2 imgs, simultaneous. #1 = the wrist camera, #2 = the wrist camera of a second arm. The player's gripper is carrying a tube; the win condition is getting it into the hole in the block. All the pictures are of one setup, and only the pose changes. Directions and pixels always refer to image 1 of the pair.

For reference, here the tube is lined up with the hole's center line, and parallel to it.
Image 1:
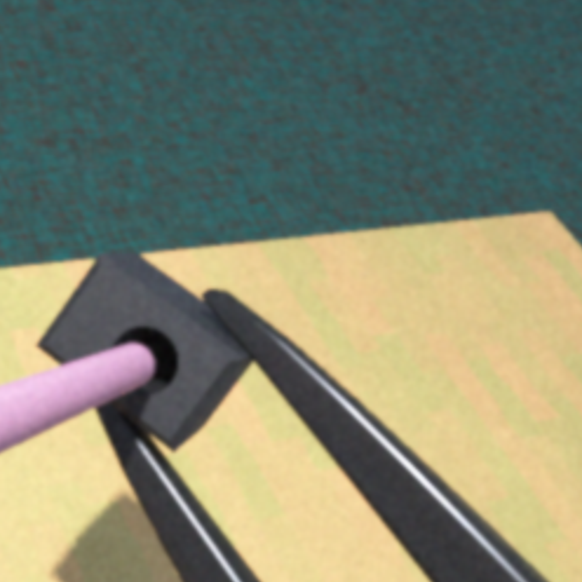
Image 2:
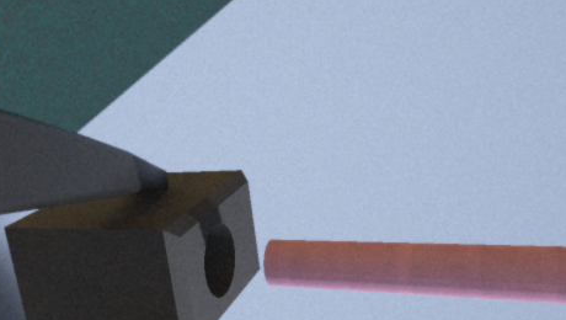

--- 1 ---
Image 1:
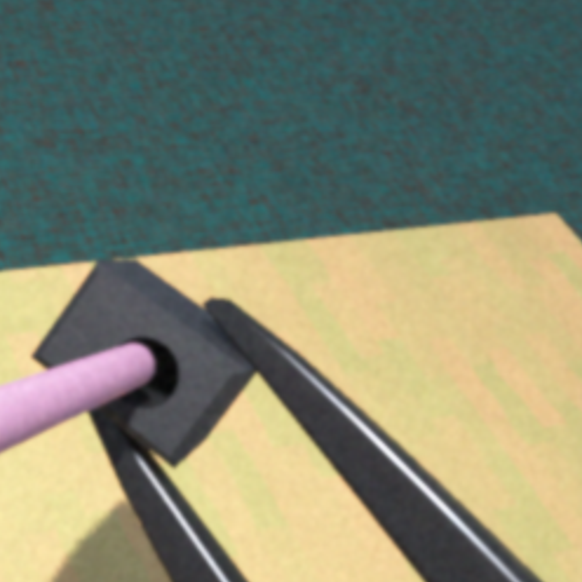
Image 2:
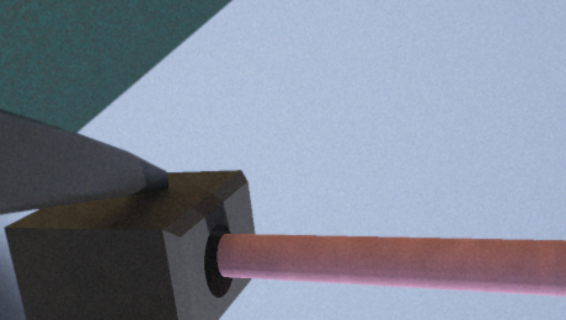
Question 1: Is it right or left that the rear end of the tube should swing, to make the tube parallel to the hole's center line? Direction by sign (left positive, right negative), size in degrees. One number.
0
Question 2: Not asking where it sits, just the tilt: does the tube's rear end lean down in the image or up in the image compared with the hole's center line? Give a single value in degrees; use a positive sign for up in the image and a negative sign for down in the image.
0
